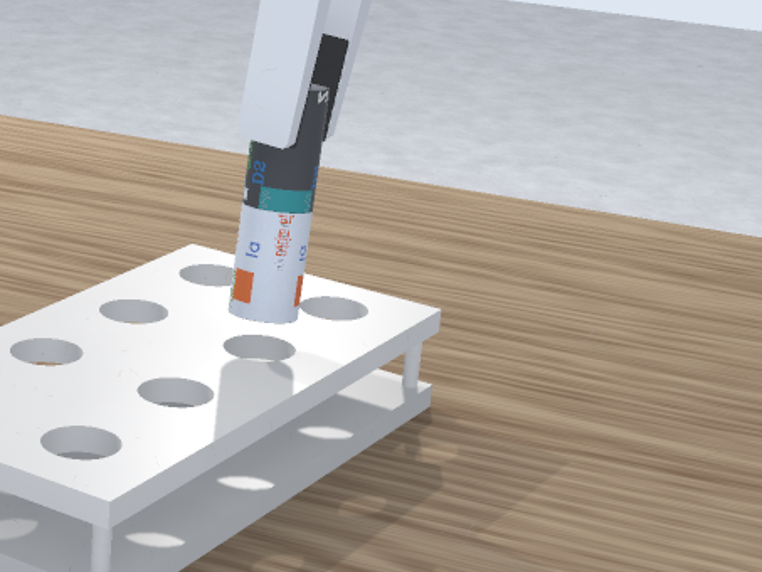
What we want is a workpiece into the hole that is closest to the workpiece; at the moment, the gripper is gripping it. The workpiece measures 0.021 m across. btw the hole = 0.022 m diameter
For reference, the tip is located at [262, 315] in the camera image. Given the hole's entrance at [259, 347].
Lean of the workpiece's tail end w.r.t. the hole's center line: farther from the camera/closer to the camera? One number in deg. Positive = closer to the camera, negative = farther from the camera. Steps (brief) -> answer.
If it were straight, the workpiece would be seen about 70° from end-on
It's seen about 77° from end-on
Its tail end leans 77 - 70 = 7° farther from the camera, so its tip points closer to the camera
So: -7
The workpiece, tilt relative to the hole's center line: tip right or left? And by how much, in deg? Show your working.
Tip at [262, 315]
50 mm back along its center line: [284, 151]
If it were straight, that would be at [276, 155]
The difference has a component of 8.5 px right
At about 3.43 px/mm, that's 8.5 / 3.43 = 2.5 mm
Its tail end leans asin(2.5 / 50) = 3° that way, so its tip points left
So: 3° left
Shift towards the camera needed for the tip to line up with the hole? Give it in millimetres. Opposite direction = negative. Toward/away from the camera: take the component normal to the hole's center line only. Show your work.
Tip at [262, 315], hole at [259, 347]
Gap along the axis ≈ 10.6 mm
Pushed straight in, it lands at [259, 348]
Its miss has a component of 0.1 px closer to the camera
Scale that way ≈ 1.2 px/mm
Offset = 0.1 / 1.2 = 0.1 mm
So: -0.1
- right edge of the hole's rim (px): [295, 350]
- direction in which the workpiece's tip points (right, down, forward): [-0.10, 0.97, 0.24]
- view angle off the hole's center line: 69°
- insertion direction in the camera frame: [-0.04, 0.93, 0.36]
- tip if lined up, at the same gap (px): [262, 315]
